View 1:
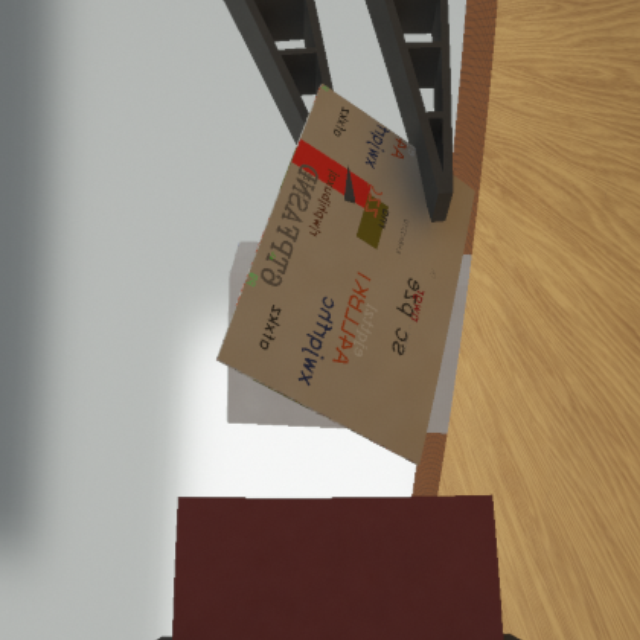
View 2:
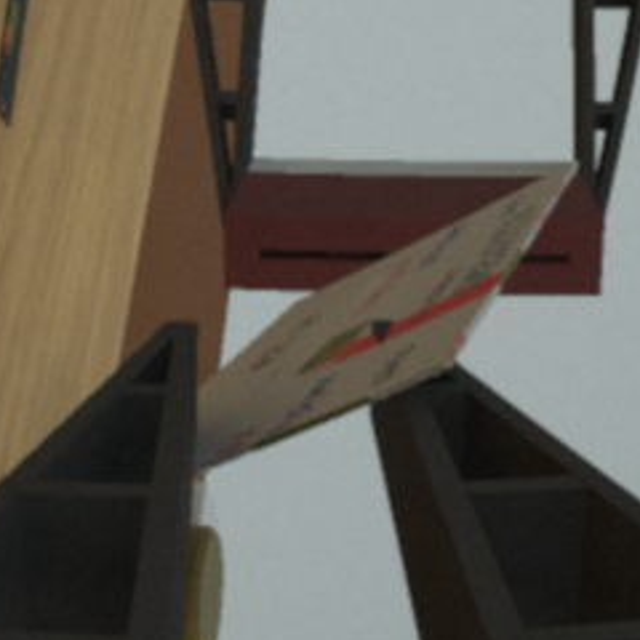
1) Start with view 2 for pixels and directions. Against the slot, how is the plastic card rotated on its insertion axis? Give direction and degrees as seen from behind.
Anticlockwise 31°
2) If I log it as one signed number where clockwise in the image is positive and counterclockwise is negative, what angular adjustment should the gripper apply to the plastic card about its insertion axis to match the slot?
31°
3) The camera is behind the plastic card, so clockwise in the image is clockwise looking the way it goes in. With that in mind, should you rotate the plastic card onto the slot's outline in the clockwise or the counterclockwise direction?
Rotate it in the clockwise direction.
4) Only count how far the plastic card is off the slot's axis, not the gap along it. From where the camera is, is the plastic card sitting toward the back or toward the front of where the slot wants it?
front
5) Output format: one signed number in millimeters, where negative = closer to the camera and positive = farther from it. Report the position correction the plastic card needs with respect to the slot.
8.3
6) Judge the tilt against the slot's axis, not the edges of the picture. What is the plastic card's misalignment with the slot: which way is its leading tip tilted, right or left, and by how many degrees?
Right, 15 degrees
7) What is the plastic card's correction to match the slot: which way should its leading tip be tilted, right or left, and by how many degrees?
Left, 15 degrees
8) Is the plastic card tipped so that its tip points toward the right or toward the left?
Its tip points toward the right.
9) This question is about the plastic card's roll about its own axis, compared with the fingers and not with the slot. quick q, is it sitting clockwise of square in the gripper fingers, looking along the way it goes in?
no
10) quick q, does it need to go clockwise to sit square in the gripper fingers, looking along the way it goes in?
yes
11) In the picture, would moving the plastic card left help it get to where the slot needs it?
Yes
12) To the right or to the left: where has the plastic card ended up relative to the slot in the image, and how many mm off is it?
To the right, 3.2 mm
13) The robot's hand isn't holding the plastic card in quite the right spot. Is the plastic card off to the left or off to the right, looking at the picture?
It's off to the right.
